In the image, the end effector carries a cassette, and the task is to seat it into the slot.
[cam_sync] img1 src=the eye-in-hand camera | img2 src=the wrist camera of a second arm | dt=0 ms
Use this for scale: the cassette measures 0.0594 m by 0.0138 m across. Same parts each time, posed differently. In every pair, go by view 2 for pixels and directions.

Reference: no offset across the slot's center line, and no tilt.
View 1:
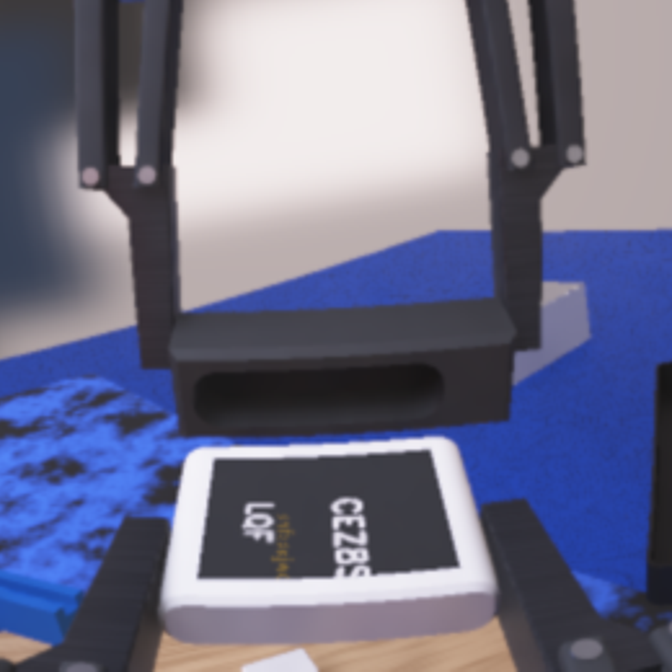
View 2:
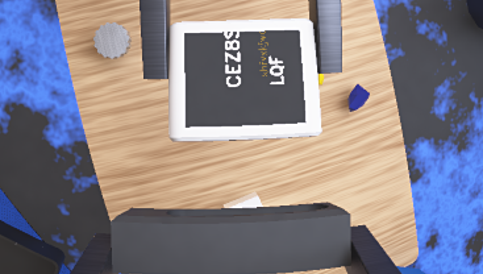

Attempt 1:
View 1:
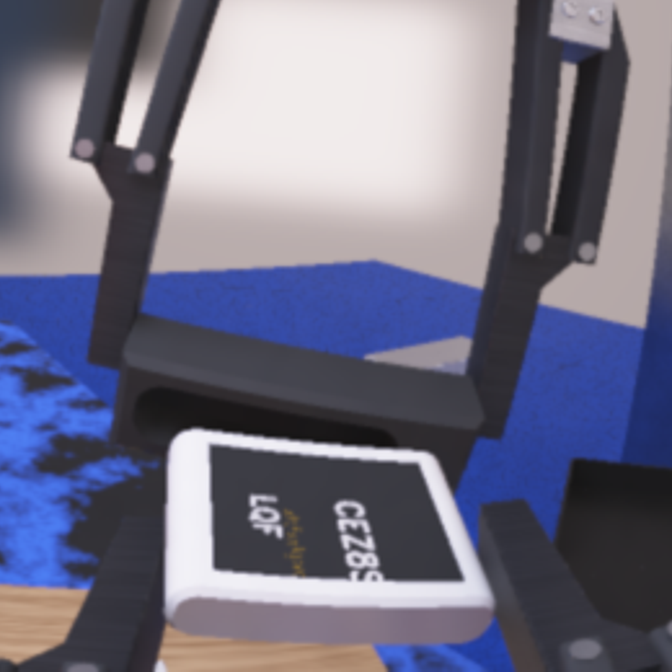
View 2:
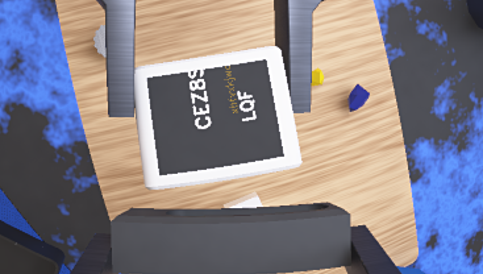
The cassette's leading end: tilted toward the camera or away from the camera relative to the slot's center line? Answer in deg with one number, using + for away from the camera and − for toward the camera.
0
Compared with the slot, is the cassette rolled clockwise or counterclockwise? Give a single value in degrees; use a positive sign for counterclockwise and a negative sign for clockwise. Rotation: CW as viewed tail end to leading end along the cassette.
0
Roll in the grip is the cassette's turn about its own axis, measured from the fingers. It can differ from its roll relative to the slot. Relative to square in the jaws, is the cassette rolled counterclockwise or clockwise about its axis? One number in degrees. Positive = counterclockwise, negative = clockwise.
-15
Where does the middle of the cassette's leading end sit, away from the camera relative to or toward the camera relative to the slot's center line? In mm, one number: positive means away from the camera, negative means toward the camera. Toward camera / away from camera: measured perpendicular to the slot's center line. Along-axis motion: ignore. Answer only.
-4.6

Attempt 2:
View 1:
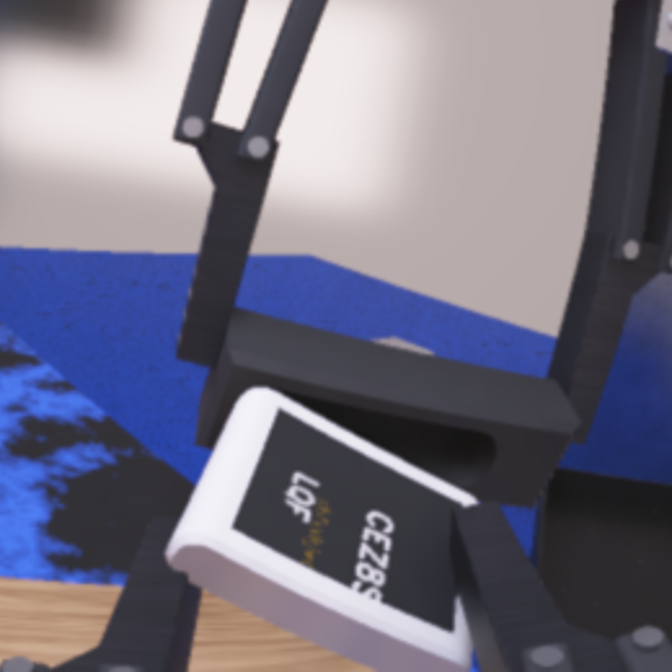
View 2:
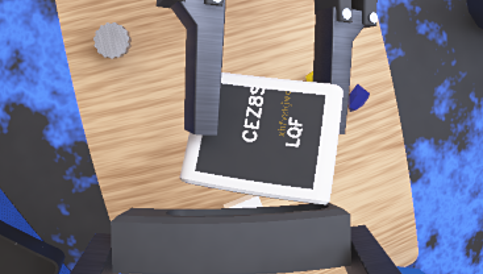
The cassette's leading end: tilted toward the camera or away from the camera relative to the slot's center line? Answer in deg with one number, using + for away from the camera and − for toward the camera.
-7
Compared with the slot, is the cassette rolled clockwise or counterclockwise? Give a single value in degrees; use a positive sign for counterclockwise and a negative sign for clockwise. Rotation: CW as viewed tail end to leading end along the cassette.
-12
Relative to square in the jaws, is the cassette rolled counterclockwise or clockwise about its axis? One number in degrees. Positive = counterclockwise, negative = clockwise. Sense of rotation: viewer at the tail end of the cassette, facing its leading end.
-32
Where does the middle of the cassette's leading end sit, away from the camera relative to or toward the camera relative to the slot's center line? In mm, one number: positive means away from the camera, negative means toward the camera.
+1.9

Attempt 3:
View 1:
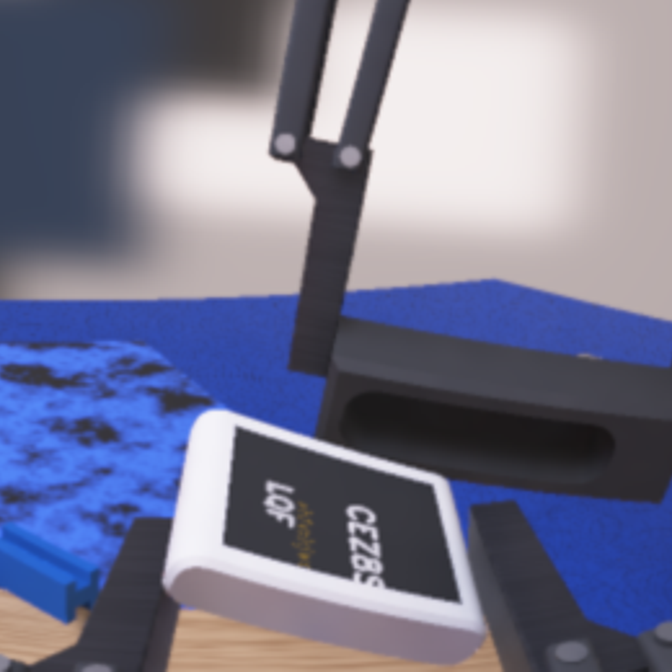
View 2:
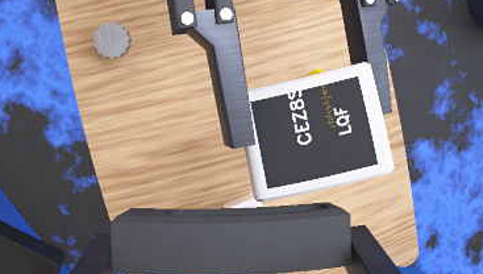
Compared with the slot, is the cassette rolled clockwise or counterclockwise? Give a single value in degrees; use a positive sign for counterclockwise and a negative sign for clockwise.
-13
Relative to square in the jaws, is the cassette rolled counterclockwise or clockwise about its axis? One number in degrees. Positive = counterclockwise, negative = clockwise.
-25
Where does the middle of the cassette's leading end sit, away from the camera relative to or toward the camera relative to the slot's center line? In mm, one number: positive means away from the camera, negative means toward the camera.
+14.4
